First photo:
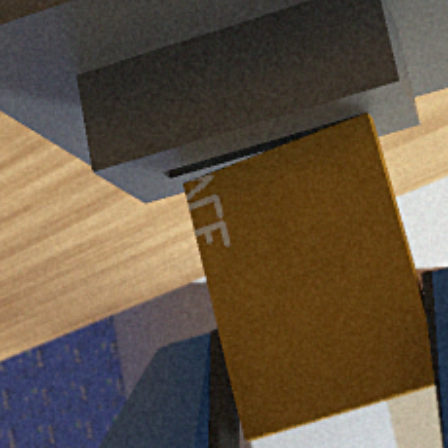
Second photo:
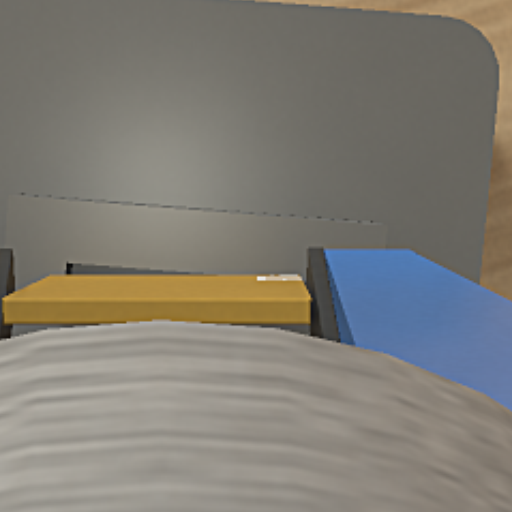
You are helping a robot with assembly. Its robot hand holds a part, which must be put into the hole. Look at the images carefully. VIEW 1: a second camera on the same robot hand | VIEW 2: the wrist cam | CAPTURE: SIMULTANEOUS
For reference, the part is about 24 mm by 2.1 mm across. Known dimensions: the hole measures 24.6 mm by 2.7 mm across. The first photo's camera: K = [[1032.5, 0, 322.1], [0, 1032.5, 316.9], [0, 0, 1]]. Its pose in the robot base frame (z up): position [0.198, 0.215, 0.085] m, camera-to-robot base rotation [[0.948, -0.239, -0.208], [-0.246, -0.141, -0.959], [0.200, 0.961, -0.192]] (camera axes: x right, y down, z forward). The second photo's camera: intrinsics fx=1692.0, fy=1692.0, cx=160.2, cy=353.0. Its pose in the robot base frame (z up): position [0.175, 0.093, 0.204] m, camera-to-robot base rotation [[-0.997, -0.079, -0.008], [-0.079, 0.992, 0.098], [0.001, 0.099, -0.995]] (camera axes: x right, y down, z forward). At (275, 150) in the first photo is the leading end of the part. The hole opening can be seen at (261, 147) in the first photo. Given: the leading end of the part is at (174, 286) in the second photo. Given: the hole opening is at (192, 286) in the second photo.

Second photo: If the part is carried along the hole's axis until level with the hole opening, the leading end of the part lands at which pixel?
(174, 285)

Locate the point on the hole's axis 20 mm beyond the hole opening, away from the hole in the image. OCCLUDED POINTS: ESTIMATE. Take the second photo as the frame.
(196, 300)

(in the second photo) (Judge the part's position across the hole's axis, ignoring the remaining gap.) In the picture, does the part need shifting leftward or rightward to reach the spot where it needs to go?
It needs shifting rightward.

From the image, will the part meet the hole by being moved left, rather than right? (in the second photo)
No

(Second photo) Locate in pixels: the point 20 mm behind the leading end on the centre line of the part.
(163, 300)

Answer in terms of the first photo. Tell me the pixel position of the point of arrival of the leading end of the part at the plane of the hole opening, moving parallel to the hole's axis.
(274, 143)

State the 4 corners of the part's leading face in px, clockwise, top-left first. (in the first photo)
(182, 182), (367, 111), (372, 116), (190, 186)

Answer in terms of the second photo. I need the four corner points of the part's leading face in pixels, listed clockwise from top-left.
(50, 275), (299, 274), (299, 296), (50, 297)

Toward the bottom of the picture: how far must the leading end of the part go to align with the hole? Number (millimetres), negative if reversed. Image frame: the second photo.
0.1

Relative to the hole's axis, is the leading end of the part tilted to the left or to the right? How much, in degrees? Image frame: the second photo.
3° right

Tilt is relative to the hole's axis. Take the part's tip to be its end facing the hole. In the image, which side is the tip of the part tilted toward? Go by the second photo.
Right

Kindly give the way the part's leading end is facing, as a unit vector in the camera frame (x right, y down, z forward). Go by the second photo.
[0.05, -0.10, 0.99]

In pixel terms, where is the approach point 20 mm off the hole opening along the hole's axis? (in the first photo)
(294, 310)

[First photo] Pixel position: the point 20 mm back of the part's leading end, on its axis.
(317, 310)

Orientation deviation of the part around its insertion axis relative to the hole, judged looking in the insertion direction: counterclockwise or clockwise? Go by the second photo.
counterclockwise

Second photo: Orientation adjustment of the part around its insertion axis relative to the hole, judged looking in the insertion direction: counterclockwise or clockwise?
clockwise

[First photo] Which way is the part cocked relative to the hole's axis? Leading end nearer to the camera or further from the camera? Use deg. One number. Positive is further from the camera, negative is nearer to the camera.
1

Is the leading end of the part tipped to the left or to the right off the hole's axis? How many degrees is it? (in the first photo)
3° left

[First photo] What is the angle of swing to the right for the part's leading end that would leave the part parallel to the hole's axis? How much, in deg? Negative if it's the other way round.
3
